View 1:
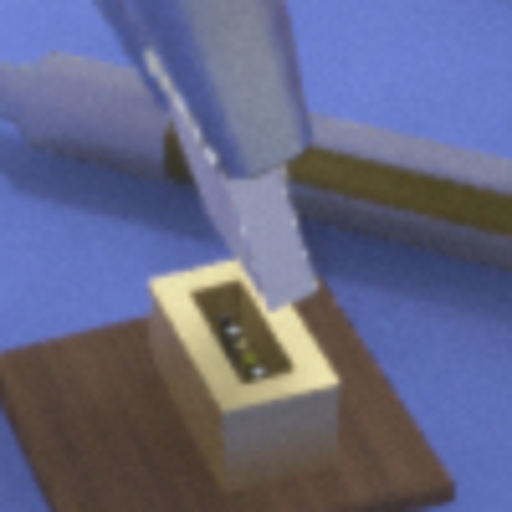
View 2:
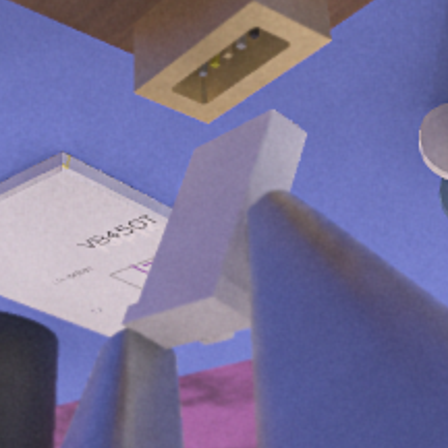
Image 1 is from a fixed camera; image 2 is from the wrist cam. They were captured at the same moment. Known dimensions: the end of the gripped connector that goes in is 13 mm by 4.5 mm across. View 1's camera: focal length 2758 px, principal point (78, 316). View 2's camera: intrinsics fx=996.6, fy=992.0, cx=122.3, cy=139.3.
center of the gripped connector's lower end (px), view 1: (262, 250)
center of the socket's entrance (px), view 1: (241, 330)
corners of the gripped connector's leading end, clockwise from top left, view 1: (206, 211), (253, 187), (320, 290), (271, 316)
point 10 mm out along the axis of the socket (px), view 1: (239, 236)
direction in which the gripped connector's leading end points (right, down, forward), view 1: [0.26, 0.57, 0.78]
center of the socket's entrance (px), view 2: (228, 67)
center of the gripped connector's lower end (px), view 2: (248, 140)
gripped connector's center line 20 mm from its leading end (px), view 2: (187, 320)
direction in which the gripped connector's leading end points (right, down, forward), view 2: [0.33, -0.79, 0.51]
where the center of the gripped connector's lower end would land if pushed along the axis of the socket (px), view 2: (244, 74)
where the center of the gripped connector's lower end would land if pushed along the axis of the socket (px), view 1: (263, 324)
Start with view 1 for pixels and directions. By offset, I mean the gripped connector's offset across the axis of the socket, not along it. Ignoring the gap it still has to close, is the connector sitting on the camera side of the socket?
No
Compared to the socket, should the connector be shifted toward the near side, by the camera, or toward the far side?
Toward the near side, 0.7 mm.
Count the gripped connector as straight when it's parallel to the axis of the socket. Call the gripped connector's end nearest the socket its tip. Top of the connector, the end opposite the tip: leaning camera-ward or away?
Camera-ward
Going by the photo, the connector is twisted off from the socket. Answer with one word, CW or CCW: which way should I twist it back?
CW
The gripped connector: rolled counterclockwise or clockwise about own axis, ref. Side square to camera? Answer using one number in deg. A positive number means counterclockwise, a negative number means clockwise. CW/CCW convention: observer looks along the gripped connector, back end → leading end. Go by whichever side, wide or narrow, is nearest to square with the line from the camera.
10
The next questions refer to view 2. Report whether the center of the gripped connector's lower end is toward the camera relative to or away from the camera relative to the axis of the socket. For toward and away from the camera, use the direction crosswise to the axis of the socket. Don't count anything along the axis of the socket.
away
